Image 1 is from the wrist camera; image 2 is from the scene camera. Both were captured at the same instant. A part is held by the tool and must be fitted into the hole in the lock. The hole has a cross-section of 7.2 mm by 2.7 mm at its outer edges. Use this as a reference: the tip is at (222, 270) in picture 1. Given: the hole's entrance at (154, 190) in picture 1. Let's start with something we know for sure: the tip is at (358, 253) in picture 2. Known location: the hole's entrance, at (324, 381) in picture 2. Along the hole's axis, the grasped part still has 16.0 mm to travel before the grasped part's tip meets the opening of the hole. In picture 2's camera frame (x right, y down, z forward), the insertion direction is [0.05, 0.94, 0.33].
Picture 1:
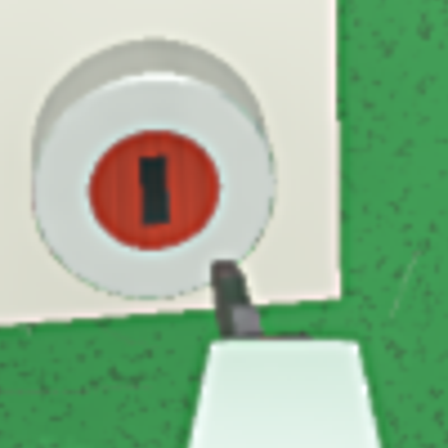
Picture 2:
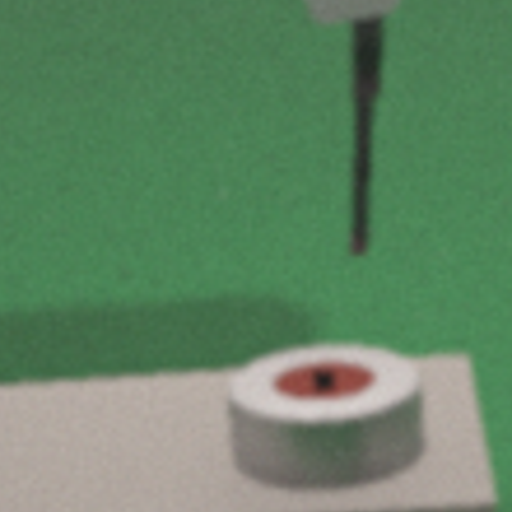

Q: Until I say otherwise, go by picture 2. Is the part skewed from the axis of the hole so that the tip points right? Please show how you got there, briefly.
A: Tip at (358, 253)
20 mm back along its center line: (364, 93)
If it were straight, that would be at (348, 90)
The difference has a component of 15.5 px right
At about 8.64 px/mm, that's 15.5 / 8.64 = 1.8 mm
Its tail end leans asin(1.8 / 20) = 5° that way, so its tip points left
Answer: No
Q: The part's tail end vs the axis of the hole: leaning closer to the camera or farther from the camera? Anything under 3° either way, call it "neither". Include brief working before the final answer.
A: If it were straight, the part would be seen about 71° from end-on
It's seen about 67° from end-on
Its tail end leans 71 - 67 = 4° closer to the camera, so its tip points farther from the camera
Answer: Closer
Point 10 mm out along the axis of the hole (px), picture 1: (160, 241)
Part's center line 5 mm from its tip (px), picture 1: (233, 302)
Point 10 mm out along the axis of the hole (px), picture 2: (319, 303)
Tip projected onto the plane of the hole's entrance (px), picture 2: (366, 378)
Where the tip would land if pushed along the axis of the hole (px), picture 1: (208, 186)
